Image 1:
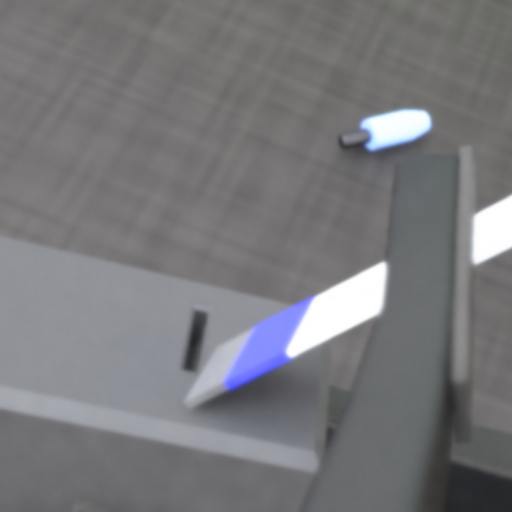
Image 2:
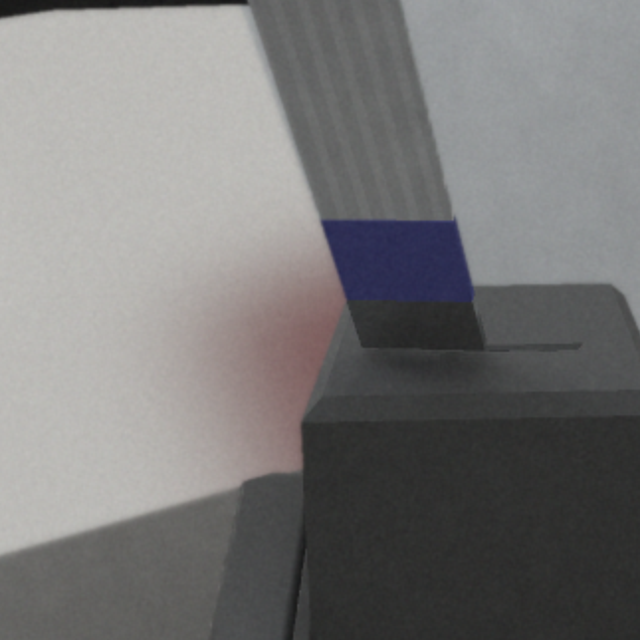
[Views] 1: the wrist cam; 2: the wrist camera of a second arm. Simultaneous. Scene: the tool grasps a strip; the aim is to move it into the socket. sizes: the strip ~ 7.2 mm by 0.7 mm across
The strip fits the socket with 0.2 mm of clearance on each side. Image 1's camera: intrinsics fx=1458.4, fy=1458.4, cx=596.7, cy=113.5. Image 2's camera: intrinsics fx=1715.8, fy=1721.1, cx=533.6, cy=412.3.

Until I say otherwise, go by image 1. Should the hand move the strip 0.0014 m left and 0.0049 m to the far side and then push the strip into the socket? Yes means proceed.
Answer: No. Tilt the strip's rear end 35° left and 7° to the far side, pivoting on its tip. Roll it 14° counterclockwise, as seen from its rear end. Then make that move, and slide it straight in.

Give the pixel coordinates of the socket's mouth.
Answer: [197, 337]

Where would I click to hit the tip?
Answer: [203, 377]

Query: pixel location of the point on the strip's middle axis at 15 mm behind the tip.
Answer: [356, 299]

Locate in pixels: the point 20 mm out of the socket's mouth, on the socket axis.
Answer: [265, 134]

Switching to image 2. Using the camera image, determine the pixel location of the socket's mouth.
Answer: [512, 347]

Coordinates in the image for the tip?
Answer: [424, 344]

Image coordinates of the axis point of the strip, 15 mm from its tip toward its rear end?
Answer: [366, 145]

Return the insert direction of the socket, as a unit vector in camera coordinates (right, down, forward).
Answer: [0.01, 0.96, 0.26]

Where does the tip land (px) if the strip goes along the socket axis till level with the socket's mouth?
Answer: [424, 353]

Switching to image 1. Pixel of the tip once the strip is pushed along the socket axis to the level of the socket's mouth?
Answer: [201, 381]

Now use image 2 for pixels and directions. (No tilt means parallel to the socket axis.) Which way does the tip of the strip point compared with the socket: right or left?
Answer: Right
